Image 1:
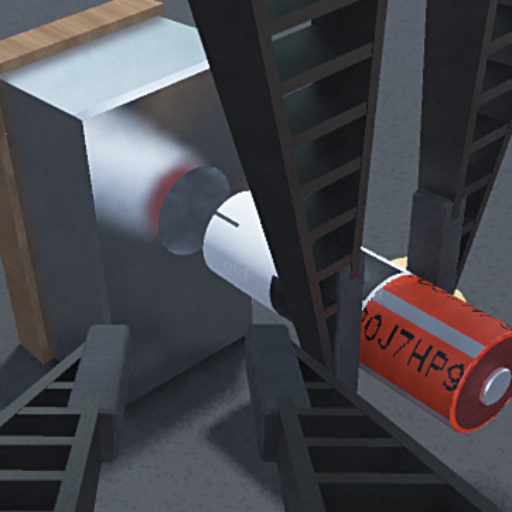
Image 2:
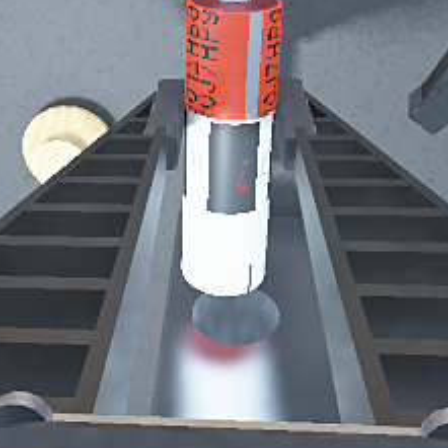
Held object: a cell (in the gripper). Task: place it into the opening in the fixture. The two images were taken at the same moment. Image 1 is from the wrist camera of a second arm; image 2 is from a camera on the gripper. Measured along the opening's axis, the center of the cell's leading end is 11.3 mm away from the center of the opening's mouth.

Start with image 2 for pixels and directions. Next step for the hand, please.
Tilt the cell's back end 3 degrees left, pivoting on its tip. Move the cell 3.1 mm right and 2.7 mm towards the camera. Then push it straight in.
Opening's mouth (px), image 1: (195, 211)
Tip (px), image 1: (237, 233)
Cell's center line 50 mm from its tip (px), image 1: (405, 332)
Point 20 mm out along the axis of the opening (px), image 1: (253, 242)
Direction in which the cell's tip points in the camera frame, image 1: [-0.55, -0.45, 0.70]
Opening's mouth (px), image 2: (235, 313)
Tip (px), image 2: (222, 269)
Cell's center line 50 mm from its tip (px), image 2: (230, 86)
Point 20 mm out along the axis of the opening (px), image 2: (235, 246)
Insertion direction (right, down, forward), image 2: [0.03, 0.94, 0.33]
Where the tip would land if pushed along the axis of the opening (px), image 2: (223, 305)
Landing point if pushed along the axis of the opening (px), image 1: (205, 216)
